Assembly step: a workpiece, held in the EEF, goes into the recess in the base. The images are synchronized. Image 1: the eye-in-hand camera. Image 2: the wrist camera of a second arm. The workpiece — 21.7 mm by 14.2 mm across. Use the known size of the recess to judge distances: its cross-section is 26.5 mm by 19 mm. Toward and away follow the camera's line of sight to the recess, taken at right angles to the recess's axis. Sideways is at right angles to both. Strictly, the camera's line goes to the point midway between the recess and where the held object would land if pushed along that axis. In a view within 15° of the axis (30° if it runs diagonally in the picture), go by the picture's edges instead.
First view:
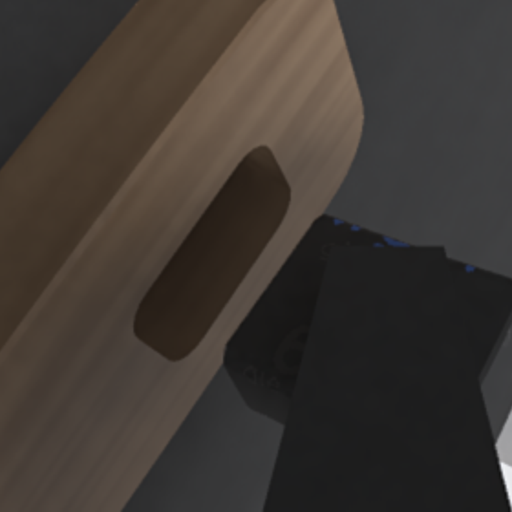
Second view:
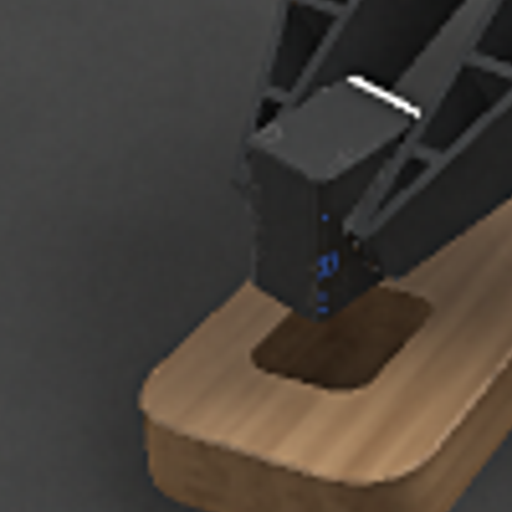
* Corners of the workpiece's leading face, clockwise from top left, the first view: [321, 210], [339, 274], [249, 407], [218, 353]
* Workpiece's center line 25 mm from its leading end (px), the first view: [490, 393]
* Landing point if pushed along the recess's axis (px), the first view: [217, 270]
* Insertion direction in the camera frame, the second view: [-0.01, 0.87, 0.49]
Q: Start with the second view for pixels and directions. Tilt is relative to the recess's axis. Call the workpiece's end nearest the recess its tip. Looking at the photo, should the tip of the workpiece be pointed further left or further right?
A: It should be pointed further right.
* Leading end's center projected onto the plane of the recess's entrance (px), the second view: [336, 325]
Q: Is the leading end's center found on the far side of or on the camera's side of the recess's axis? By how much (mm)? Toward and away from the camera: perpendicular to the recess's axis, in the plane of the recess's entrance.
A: Far side, 1.8 mm
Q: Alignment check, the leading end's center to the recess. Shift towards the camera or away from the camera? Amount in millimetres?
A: Towards, 1.8 mm
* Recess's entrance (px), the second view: [342, 332]
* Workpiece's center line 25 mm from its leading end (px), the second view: [335, 126]
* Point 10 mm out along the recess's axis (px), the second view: [339, 274]
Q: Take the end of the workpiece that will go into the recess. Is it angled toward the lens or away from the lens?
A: Away from the lens
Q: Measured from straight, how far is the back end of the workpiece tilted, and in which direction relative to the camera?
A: 8°, toward the camera
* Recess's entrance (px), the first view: [218, 258]
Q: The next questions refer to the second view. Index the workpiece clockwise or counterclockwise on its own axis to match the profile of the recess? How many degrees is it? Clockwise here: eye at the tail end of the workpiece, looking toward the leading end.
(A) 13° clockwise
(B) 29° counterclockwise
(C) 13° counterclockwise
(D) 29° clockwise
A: C
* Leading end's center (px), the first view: [284, 310]
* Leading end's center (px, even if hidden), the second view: [333, 269]
